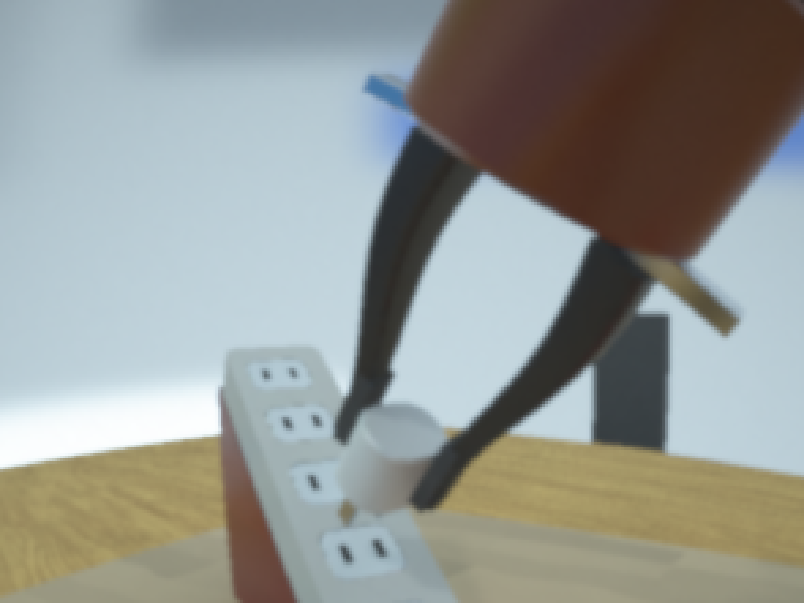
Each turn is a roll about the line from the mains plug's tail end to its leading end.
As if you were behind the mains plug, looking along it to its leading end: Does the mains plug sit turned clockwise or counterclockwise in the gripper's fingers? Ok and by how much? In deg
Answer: 19° clockwise

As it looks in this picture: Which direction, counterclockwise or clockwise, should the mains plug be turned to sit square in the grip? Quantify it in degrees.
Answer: 19° counterclockwise

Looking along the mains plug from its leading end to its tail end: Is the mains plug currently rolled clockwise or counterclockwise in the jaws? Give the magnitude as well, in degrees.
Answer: 19° counterclockwise

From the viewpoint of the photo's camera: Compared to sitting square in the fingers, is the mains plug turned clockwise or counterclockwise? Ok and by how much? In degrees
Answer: 19° clockwise
